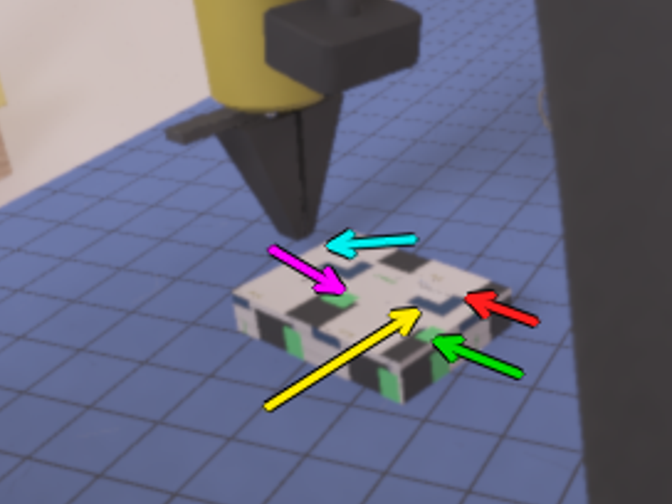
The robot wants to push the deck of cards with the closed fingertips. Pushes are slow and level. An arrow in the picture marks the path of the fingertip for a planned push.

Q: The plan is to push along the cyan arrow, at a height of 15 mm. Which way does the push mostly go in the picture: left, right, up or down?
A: left

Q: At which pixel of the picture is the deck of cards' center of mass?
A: (373, 309)

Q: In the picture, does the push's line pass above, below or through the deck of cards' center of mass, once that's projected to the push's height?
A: Above it

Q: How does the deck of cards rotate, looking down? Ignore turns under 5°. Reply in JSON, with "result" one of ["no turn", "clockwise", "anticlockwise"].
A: {"result": "anticlockwise"}
